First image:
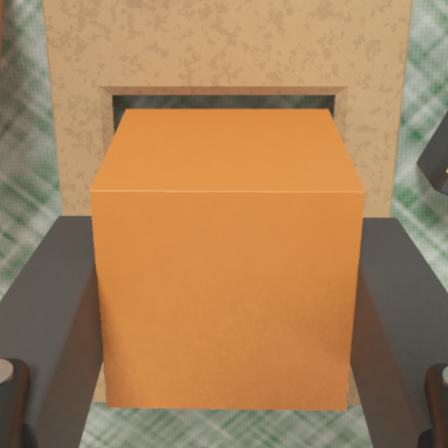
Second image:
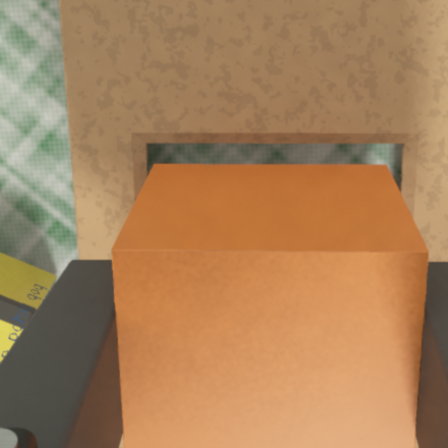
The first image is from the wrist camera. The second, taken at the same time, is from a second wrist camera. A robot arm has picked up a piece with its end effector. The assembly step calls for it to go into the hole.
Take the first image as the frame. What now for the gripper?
It's lined up and straight, so slide it straight in.
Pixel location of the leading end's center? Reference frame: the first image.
x=226, y=200
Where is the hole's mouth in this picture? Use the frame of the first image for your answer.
x=222, y=199
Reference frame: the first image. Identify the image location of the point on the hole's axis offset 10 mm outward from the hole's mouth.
x=222, y=222
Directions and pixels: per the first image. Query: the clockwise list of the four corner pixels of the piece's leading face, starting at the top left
x=126, y=108, x=328, y=109, x=317, y=283, x=135, y=282
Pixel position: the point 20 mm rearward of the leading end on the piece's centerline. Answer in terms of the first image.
x=226, y=251
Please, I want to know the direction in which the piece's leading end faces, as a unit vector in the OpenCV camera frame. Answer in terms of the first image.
[0.03, -0.38, 0.92]
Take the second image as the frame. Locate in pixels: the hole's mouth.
x=273, y=265
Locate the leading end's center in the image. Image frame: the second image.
x=269, y=271
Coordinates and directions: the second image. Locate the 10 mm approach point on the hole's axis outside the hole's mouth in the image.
x=273, y=291
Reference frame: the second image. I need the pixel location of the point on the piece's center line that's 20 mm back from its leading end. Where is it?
x=269, y=327
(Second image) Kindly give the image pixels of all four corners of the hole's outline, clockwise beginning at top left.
x=144, y=145, x=405, y=145, x=391, y=376, x=155, y=374
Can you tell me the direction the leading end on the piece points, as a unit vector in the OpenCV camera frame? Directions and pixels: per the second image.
[0.03, -0.32, 0.95]
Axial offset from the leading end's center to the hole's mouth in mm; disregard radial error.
1.3 mm
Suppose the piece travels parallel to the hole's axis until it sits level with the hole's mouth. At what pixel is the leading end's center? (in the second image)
x=269, y=268
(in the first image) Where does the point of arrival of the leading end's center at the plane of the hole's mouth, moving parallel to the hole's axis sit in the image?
x=226, y=197
